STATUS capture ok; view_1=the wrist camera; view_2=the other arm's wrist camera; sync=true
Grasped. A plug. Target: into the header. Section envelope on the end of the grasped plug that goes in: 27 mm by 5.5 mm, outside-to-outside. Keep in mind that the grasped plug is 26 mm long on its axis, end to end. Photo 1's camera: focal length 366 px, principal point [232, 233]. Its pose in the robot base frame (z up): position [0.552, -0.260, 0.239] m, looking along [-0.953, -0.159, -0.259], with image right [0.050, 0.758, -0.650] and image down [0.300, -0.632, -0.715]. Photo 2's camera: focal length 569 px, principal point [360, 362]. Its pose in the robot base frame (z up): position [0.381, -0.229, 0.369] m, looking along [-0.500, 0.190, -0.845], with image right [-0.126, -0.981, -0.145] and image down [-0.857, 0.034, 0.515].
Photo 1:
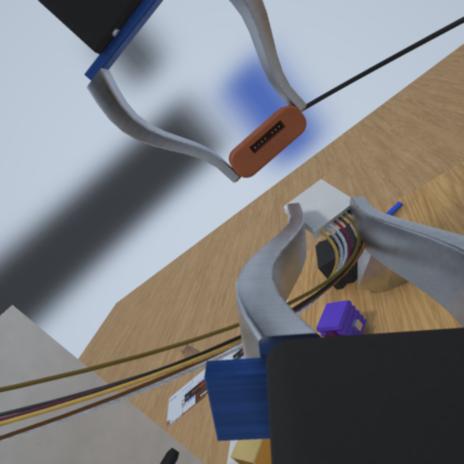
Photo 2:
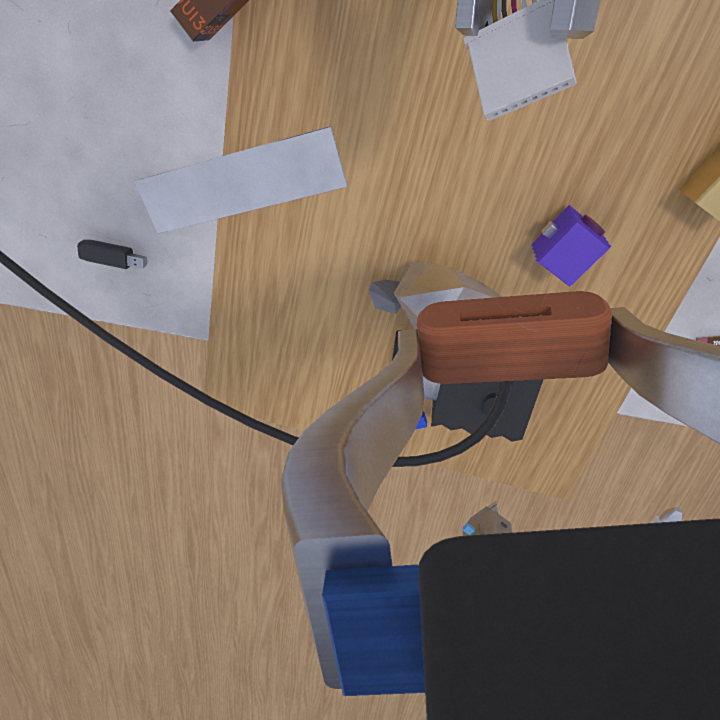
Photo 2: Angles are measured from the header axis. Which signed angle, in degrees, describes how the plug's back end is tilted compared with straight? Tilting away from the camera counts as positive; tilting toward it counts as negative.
+34°
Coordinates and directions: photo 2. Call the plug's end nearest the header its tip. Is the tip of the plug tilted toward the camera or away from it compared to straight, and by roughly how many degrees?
Toward the camera, 34°
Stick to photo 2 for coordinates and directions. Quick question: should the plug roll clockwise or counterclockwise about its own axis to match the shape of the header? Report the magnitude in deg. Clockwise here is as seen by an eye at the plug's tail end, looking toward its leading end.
Counterclockwise, 14°
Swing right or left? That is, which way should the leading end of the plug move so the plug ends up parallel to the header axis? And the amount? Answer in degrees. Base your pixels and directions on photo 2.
Left, 11°
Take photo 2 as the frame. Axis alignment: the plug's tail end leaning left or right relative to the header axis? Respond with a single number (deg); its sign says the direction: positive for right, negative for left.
-11
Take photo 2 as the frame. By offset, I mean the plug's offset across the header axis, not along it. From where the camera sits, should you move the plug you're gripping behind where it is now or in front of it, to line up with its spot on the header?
In front
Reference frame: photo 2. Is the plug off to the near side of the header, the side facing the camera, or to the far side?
far
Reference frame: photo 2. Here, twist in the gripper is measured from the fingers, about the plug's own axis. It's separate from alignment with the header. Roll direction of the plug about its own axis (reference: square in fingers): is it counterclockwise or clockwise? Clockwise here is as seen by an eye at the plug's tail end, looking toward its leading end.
Counterclockwise
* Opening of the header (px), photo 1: [267, 137]
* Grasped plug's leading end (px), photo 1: [303, 195]
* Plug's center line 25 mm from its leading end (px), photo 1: [335, 218]
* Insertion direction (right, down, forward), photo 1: [-0.05, -0.27, 0.96]
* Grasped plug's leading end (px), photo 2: [529, 100]
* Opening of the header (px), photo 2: [505, 313]
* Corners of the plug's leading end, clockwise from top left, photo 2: [483, 115], [574, 76], [577, 84], [488, 121]
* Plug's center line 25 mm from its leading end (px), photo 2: [511, 23]
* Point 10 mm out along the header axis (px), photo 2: [504, 284]
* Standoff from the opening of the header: 55.3 mm
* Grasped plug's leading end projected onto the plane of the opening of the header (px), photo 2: [529, 270]
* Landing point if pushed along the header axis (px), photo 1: [284, 182]
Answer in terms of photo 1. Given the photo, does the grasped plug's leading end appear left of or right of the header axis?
Right
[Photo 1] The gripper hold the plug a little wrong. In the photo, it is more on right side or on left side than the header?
Right side
